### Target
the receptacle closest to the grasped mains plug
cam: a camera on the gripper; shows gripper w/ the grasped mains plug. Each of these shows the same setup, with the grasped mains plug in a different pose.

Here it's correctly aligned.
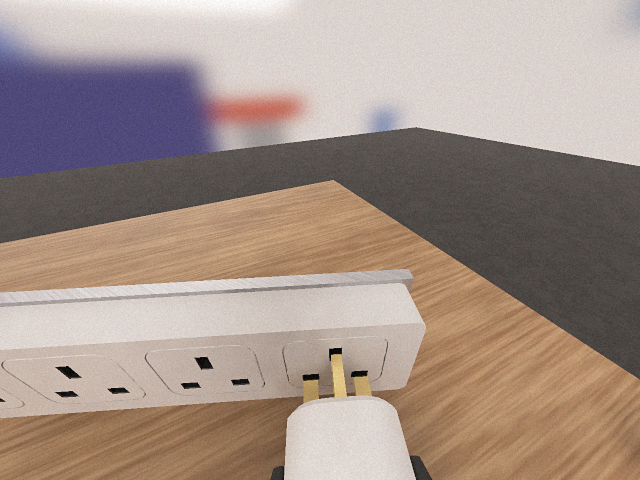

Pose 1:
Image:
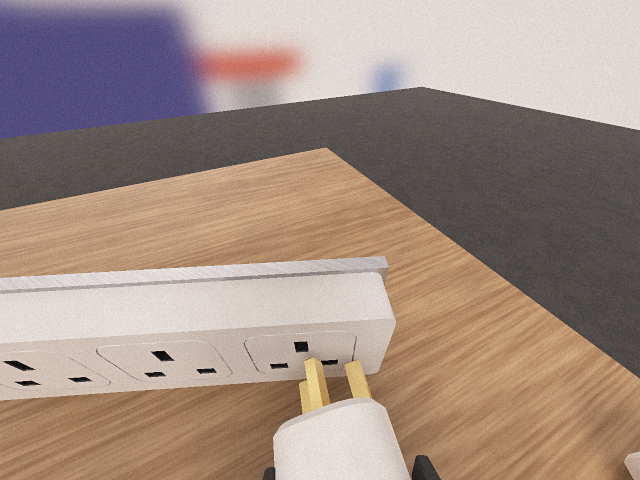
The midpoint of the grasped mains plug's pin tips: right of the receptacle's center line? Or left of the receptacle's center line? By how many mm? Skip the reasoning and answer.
right, 7 mm
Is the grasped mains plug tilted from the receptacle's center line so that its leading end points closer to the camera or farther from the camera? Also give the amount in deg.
0 degrees
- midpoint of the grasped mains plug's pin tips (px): (320, 366)
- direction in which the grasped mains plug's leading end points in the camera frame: [-0.21, -0.65, 0.73]

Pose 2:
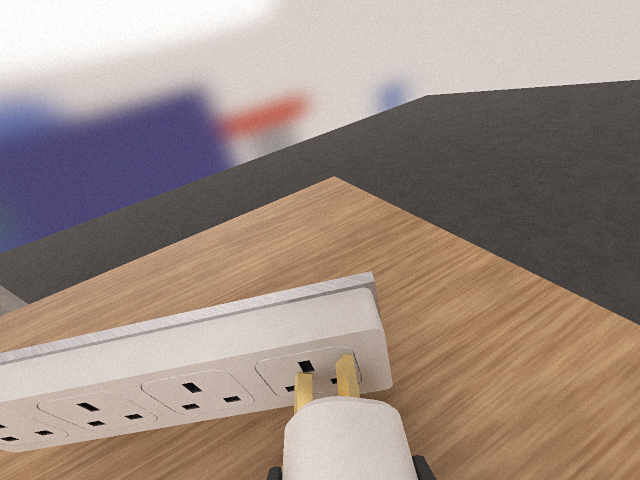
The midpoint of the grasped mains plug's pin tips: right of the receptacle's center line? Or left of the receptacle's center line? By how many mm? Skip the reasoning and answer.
right, 11 mm
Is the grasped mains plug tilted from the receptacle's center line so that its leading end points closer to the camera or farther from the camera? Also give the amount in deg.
closer, 1 degree
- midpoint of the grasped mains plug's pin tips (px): (335, 367)
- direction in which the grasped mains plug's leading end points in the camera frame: [-0.05, -0.58, 0.82]

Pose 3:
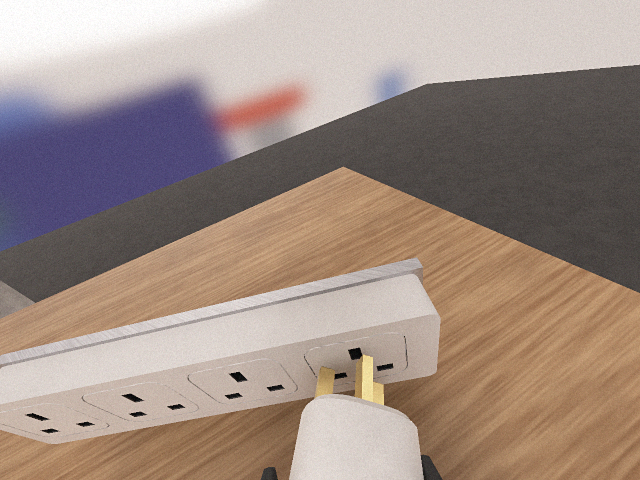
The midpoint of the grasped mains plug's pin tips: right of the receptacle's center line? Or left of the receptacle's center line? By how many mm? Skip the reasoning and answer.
left, 1 mm
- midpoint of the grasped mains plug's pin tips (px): (358, 367)
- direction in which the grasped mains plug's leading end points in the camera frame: [0.17, -0.59, 0.79]

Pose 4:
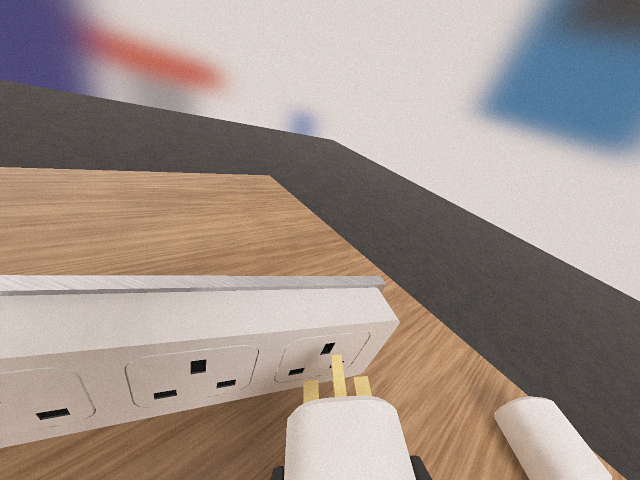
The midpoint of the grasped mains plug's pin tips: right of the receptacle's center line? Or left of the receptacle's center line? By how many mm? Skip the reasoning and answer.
right, 4 mm
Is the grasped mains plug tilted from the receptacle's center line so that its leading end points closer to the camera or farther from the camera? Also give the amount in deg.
farther, 7 degrees
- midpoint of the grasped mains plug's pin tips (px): (335, 368)
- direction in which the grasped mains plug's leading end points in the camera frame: [-0.05, -0.55, 0.83]

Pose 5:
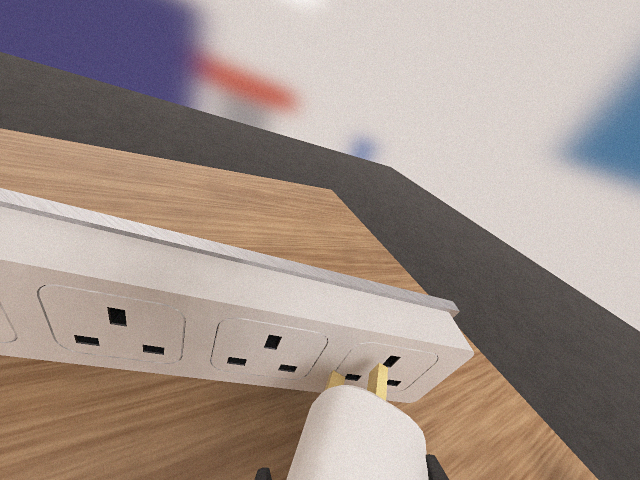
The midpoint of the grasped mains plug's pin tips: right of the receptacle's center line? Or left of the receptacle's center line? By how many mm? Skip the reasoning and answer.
left, 6 mm
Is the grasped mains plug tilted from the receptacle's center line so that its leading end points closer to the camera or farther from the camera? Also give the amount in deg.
farther, 14 degrees
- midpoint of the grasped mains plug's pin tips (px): (369, 377)
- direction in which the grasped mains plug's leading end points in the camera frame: [0.30, -0.39, 0.87]

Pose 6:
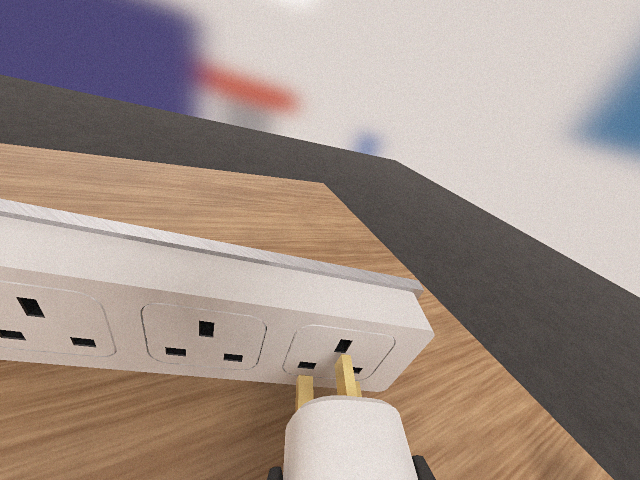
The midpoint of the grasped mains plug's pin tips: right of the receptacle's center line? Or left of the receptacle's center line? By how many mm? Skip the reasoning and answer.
left, 1 mm
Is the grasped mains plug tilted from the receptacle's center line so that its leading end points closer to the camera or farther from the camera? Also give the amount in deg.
0 degrees
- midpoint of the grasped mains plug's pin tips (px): (335, 368)
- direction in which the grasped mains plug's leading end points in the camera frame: [-0.05, -0.55, 0.83]
